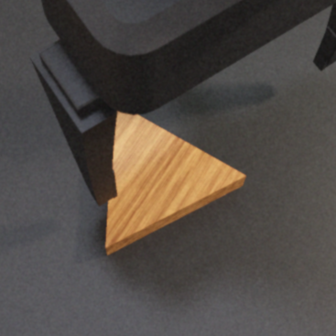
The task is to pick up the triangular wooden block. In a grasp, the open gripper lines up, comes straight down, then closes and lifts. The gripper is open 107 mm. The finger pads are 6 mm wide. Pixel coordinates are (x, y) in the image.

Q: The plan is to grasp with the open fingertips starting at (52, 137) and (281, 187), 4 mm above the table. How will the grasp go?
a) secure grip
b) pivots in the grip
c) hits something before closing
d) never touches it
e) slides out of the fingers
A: a
